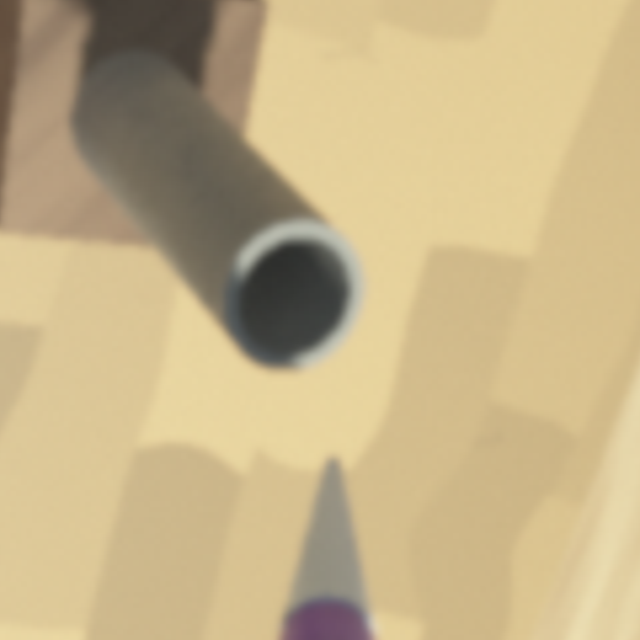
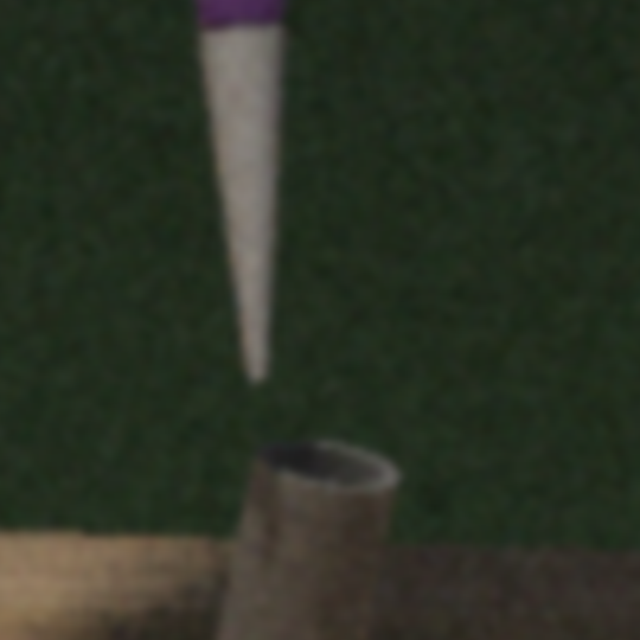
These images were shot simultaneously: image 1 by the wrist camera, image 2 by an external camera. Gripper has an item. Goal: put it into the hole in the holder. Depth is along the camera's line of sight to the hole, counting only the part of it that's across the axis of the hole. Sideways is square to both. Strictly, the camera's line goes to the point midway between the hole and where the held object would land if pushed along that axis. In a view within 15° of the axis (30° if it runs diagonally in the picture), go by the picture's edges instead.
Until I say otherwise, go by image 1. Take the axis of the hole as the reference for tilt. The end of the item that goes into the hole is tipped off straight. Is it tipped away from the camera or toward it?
away
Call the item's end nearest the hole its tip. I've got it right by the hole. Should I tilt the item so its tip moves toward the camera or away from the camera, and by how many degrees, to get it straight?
Tip toward the camera, 15°
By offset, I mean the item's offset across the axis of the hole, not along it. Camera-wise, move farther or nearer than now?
Nearer
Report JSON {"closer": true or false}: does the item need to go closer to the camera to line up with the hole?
{"closer": true}
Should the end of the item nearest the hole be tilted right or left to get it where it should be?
left
